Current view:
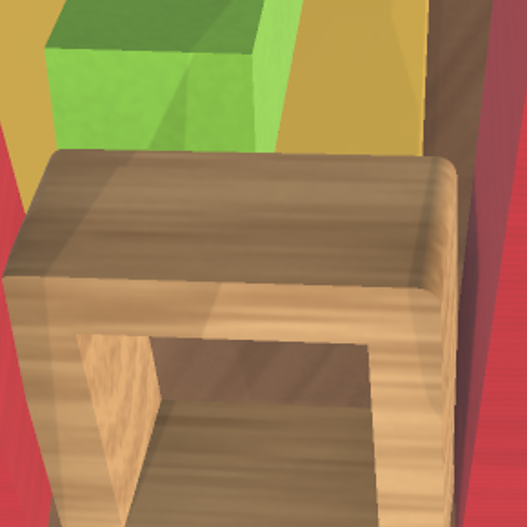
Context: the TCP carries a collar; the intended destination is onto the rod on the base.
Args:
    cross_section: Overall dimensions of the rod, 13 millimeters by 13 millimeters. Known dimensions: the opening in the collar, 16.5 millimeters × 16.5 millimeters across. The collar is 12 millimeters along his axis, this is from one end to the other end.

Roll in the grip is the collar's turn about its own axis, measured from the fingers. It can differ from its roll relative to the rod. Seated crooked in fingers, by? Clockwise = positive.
-4°
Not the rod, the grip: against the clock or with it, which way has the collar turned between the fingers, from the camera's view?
against
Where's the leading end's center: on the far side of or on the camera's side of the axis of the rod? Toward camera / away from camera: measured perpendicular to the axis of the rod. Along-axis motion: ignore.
far side
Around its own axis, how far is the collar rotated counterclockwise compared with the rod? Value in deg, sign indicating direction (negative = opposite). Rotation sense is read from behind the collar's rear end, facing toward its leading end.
3
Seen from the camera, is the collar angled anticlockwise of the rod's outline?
Yes
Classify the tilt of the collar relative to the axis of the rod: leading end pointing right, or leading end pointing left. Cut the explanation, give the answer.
right
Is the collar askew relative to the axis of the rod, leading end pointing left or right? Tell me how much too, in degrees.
right, 2°
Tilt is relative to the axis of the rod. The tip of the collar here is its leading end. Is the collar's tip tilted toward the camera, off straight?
Yes.
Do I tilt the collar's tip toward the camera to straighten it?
No.
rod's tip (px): [155, 146]
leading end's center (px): [267, 310]
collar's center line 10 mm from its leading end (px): [242, 418]
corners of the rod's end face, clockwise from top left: [44, 48], [252, 54], [258, 236], [67, 229]
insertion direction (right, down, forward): [0.06, -0.66, 0.75]
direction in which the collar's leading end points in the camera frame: [0.12, -0.73, 0.67]
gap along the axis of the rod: 7 mm
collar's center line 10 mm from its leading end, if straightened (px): [251, 405]
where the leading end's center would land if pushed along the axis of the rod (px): [277, 252]
